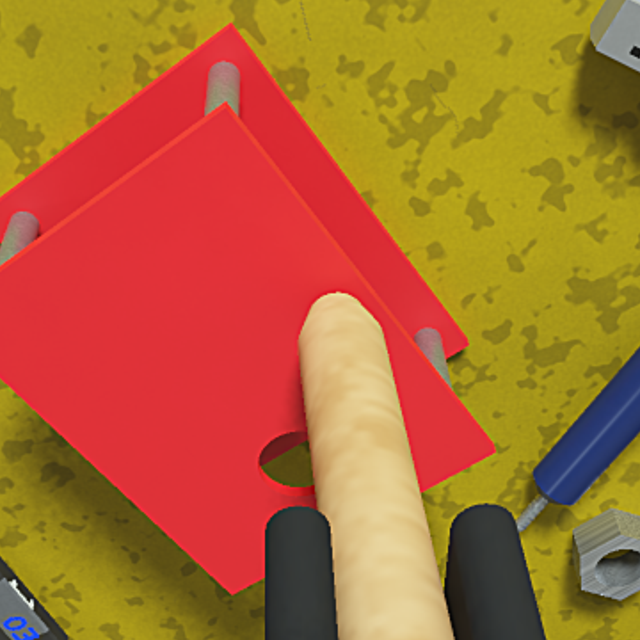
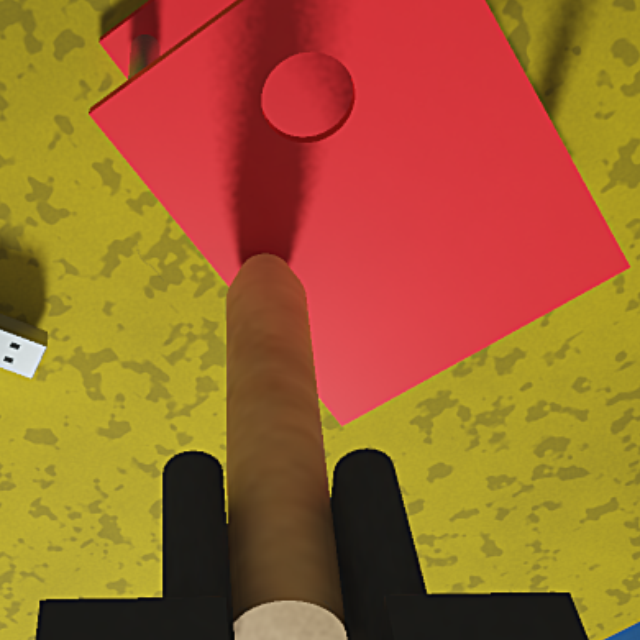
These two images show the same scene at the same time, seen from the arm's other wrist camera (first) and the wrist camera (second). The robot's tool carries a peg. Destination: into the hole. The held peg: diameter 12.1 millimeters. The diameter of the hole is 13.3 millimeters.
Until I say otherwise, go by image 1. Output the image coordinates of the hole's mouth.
[299, 464]
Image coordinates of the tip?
[336, 317]
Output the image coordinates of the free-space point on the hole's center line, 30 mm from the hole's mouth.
[304, 598]
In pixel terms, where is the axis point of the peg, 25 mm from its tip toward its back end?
[354, 419]
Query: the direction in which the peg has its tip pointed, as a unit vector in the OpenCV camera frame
[-0.06, -0.62, 0.78]
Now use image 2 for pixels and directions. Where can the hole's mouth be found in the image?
[308, 98]
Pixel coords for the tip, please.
[264, 276]
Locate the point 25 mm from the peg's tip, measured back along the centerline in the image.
[270, 367]
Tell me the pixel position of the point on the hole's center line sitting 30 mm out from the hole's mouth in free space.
[335, 191]
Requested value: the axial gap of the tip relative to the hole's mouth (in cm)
0.13
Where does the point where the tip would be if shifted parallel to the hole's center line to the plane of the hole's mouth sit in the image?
[264, 272]
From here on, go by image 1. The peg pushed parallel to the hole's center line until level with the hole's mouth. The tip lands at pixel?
[335, 312]
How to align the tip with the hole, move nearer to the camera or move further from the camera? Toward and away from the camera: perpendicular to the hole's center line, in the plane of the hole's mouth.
further
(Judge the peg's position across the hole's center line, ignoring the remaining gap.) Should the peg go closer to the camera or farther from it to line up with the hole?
Farther
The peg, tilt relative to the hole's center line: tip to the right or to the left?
left
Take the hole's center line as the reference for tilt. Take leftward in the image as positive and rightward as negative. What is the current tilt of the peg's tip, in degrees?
3°
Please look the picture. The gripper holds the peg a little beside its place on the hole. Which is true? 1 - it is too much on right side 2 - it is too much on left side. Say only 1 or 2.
1
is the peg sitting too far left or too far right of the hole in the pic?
too far right
